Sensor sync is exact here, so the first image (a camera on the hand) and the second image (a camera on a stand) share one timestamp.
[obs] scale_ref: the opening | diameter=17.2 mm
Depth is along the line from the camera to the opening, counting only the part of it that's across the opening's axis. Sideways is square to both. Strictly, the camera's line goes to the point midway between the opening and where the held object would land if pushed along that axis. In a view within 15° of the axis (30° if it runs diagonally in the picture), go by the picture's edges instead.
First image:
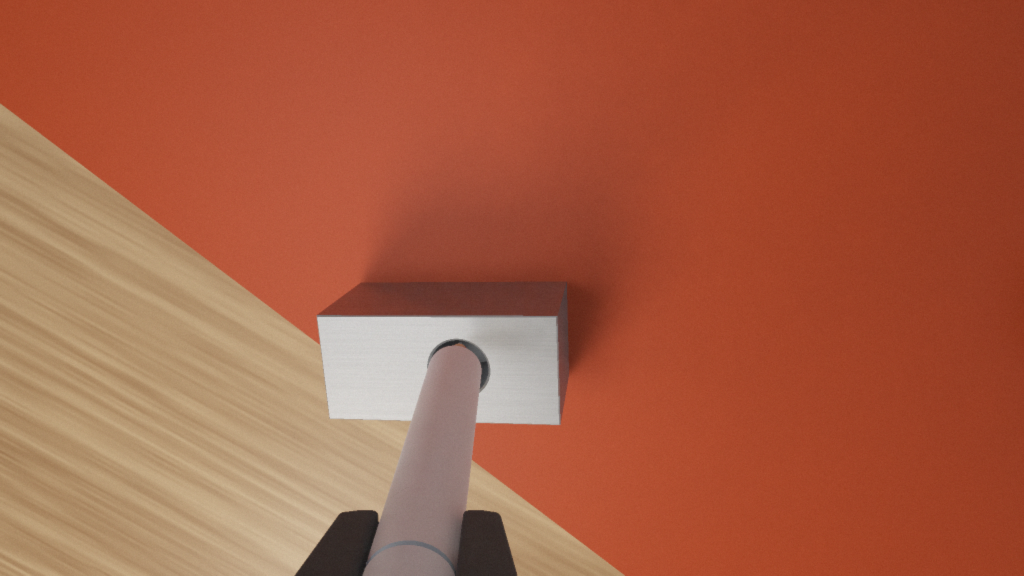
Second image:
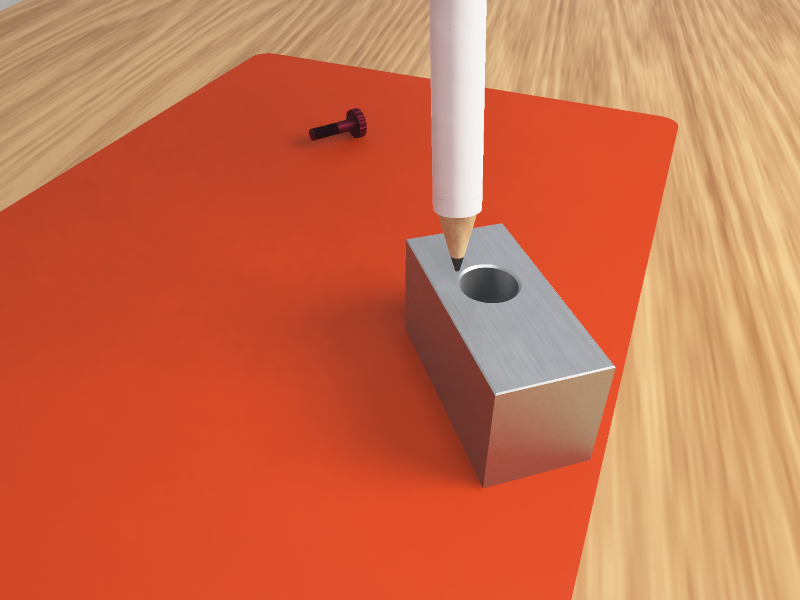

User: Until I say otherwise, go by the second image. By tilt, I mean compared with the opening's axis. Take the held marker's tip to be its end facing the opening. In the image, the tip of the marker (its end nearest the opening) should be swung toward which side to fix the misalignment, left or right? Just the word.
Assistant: left
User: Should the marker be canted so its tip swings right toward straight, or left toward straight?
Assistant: Left
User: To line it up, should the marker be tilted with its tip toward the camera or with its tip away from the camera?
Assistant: Tilt it 8° with its tip away from the camera.
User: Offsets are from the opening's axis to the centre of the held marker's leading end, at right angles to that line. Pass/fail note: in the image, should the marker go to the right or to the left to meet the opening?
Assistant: To the right
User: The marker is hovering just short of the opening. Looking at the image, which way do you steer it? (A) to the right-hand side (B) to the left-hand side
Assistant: A
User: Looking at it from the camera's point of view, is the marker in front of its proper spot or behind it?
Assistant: front
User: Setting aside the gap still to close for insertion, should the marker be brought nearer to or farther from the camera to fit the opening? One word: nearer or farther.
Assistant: farther
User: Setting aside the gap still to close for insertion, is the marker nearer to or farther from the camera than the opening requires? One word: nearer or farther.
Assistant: nearer
